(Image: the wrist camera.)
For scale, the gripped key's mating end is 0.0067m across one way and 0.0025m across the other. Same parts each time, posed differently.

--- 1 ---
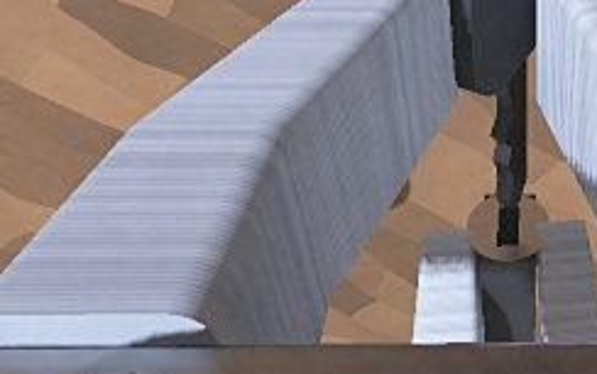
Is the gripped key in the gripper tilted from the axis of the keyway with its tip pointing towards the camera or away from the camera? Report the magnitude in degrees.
Towards, 2°

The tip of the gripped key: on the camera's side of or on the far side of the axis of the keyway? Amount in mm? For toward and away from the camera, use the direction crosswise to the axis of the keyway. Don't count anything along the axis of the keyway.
Camera's side, 0.1 mm

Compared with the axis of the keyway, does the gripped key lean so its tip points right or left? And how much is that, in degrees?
0°

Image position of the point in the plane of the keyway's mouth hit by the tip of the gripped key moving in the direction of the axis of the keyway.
(510, 226)

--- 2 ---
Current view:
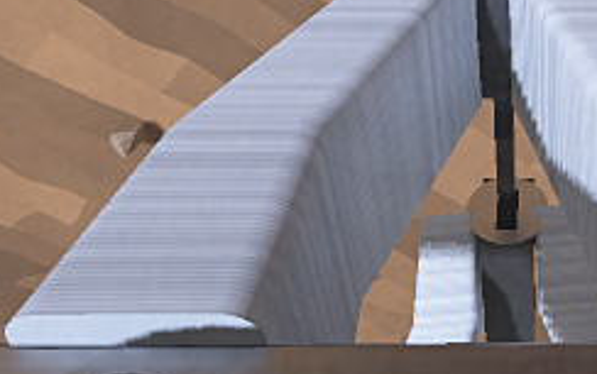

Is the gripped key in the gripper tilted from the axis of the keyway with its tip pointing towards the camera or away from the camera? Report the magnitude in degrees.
0°

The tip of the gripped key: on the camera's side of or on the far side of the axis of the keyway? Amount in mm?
0.0 mm

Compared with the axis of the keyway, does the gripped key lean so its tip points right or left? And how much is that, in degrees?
0°

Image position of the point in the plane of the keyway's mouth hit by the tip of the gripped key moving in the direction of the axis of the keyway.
(507, 209)

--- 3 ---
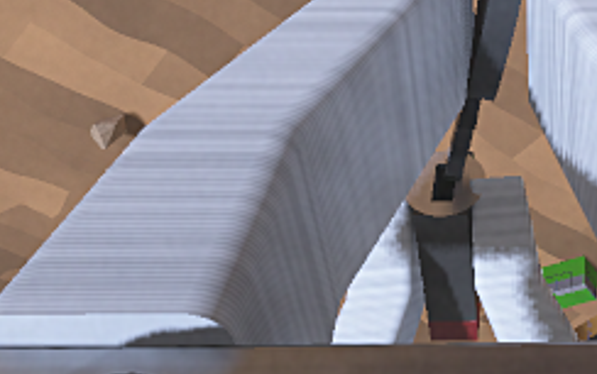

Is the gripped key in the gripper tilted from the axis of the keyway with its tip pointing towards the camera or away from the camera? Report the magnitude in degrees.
Away, 6°

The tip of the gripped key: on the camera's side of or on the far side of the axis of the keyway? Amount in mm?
Far side, 0.4 mm

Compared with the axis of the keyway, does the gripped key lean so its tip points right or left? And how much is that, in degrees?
Left, 12°

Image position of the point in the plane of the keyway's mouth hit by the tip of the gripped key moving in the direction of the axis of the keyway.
(452, 178)

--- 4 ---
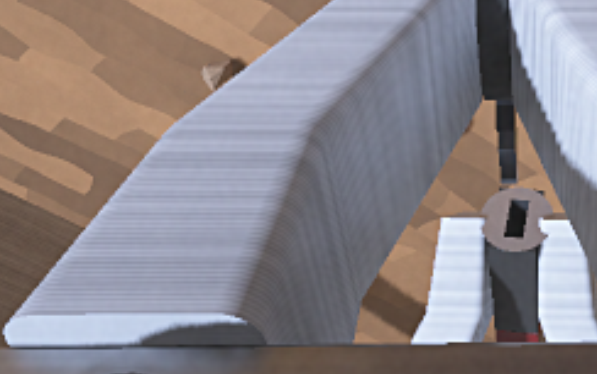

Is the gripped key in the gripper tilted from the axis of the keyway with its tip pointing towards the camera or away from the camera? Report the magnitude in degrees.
0°

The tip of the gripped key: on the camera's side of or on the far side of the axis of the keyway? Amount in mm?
Camera's side, 4.5 mm

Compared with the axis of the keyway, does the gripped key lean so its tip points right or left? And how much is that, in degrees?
0°

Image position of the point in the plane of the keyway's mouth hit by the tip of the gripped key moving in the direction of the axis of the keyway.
(513, 242)

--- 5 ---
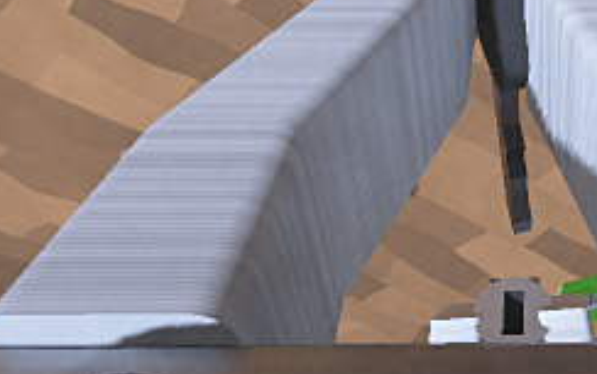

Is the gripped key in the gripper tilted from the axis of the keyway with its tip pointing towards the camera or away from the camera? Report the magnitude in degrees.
Towards, 13°

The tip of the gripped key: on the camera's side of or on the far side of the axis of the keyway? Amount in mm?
Camera's side, 0.2 mm

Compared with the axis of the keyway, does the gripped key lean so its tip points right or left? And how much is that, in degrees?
Right, 4°

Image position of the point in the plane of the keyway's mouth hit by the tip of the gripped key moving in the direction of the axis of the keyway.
(523, 313)

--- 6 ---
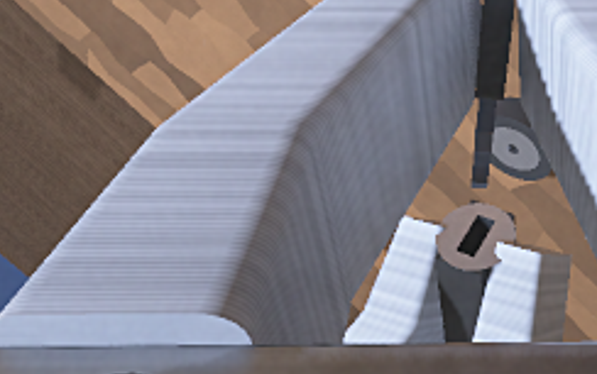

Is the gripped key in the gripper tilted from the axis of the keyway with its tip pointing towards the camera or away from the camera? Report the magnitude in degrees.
Away, 4°

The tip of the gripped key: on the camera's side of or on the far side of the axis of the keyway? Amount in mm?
Far side, 1.1 mm

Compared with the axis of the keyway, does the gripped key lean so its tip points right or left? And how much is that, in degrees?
Left, 6°

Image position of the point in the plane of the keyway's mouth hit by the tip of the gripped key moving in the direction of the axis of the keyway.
(482, 229)

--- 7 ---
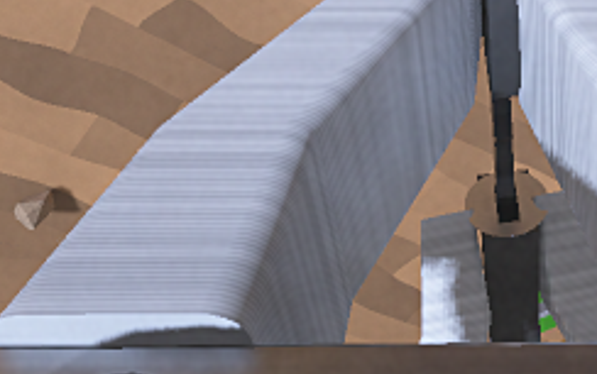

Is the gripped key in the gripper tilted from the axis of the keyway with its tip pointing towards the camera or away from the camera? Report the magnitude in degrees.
0°

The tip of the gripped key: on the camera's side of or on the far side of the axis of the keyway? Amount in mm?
0.0 mm

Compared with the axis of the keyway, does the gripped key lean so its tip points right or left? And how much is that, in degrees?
0°

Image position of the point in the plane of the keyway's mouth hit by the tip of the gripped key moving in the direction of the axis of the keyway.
(505, 202)

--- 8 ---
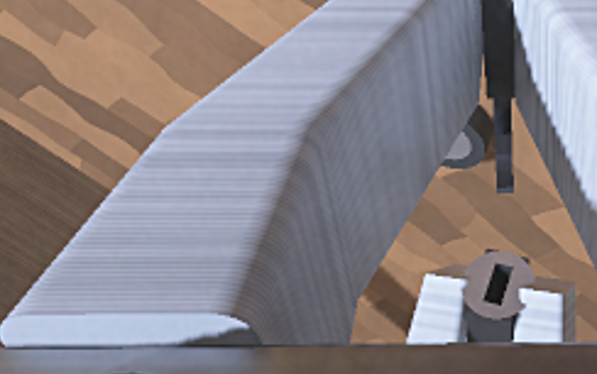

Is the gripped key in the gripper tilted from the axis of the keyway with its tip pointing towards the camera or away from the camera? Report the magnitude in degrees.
Towards, 2°

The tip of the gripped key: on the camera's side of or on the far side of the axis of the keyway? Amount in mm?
Camera's side, 0.4 mm

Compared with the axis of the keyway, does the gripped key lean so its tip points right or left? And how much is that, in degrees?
Right, 1°

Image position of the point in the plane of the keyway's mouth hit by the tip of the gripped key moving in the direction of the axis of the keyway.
(506, 285)
